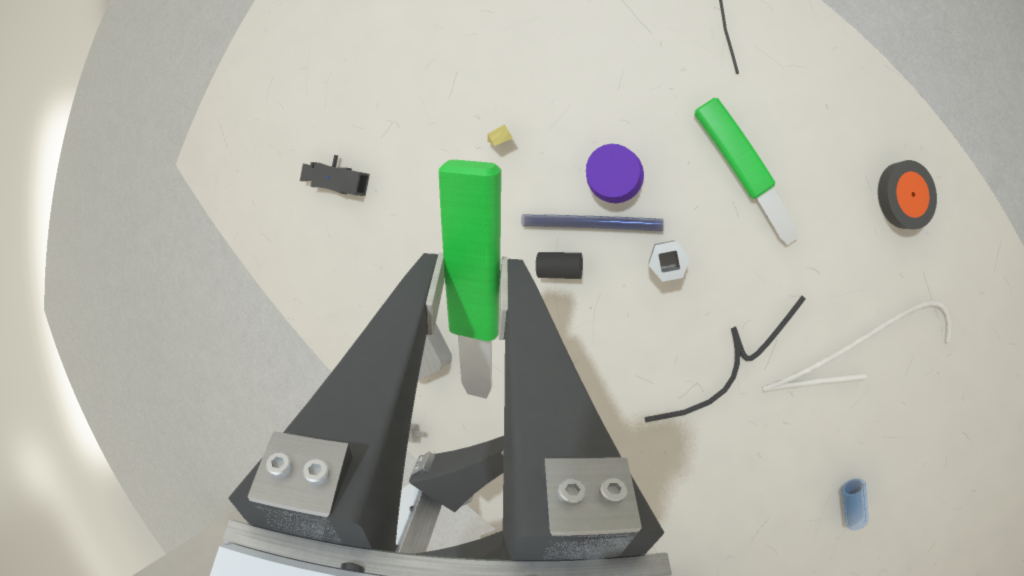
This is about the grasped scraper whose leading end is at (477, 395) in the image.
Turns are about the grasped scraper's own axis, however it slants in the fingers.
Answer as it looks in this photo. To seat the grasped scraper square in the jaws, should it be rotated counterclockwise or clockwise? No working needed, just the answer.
counterclockwise

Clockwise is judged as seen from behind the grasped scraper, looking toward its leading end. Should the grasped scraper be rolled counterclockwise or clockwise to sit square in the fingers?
counterclockwise
